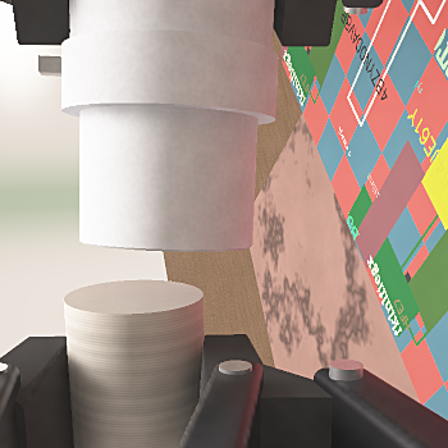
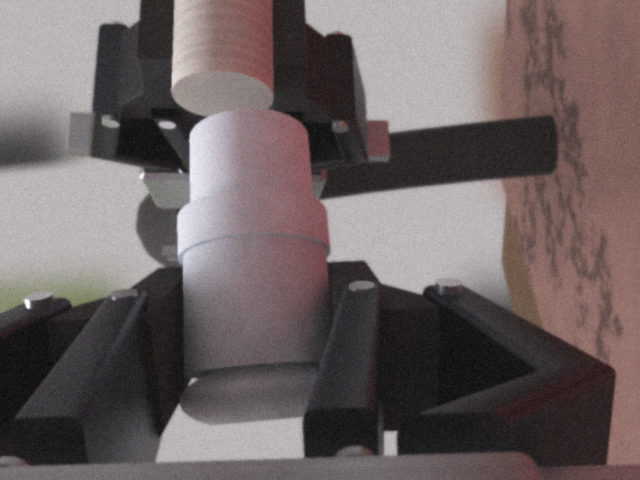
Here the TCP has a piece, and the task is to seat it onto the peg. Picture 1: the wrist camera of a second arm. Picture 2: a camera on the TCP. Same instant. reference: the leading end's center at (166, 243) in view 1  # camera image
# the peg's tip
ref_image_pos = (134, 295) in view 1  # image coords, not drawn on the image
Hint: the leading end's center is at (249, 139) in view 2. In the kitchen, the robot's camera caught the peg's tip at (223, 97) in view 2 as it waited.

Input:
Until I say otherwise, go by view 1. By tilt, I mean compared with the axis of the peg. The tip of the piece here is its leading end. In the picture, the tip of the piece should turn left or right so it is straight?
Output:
right
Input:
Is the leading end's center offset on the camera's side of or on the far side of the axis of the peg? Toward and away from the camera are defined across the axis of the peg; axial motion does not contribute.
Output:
Camera's side
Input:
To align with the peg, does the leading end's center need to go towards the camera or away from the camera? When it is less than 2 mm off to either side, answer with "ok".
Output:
Away
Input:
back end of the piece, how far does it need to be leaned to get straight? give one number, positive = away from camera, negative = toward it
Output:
-5°
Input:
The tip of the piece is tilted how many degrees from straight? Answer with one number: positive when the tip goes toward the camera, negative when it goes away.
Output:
+5°
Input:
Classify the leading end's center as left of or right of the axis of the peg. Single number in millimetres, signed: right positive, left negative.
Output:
6
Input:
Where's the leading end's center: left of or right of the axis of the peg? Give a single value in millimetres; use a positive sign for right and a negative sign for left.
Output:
6
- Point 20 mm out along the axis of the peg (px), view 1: (129, 174)
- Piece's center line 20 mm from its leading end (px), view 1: (169, 115)
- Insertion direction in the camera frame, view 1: [0.01, 0.97, 0.26]
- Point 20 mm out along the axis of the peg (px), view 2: (222, 178)
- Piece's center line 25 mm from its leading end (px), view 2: (254, 239)
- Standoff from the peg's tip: 9 mm
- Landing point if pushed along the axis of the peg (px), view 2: (249, 103)
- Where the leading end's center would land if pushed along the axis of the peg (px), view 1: (168, 299)
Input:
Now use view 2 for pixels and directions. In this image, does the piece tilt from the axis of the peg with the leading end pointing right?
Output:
No
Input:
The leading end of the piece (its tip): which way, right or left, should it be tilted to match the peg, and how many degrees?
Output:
Right, 2°
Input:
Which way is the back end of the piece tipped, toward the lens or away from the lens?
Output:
Toward the lens
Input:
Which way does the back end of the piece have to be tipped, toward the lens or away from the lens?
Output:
Away from the lens
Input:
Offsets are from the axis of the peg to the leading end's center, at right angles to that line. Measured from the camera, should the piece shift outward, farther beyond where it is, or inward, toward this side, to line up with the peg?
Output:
Inward
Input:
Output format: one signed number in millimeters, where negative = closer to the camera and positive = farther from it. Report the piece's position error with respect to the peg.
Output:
3
